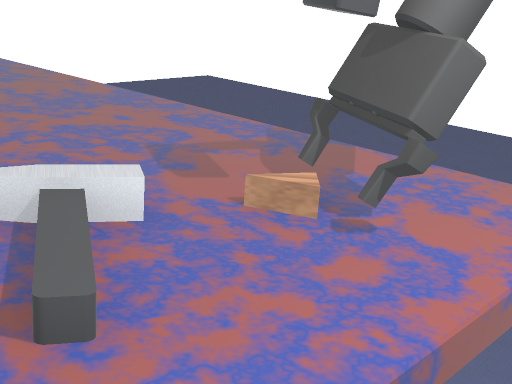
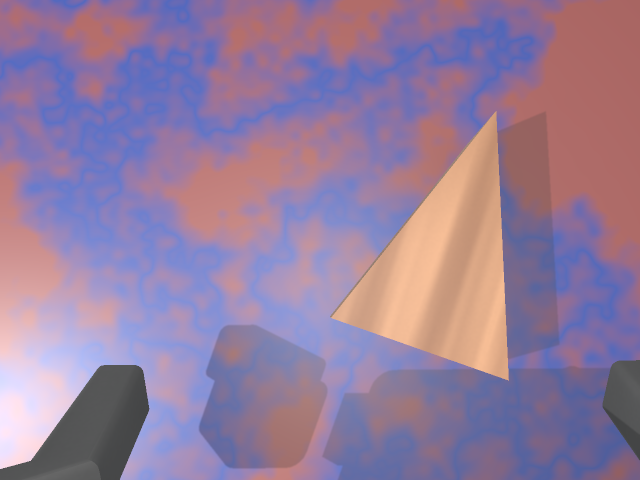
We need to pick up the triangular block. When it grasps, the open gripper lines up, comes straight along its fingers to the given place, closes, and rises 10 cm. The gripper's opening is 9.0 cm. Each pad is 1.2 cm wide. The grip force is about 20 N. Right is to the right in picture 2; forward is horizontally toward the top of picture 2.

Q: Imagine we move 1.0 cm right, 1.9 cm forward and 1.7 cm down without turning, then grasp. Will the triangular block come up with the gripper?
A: Yes.

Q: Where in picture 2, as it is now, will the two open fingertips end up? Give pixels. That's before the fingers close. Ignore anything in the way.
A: [214, 294] and [606, 290]

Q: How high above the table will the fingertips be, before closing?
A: 0.8 cm

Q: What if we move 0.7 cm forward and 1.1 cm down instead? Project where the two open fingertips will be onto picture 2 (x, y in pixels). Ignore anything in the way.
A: [162, 350] and [580, 346]
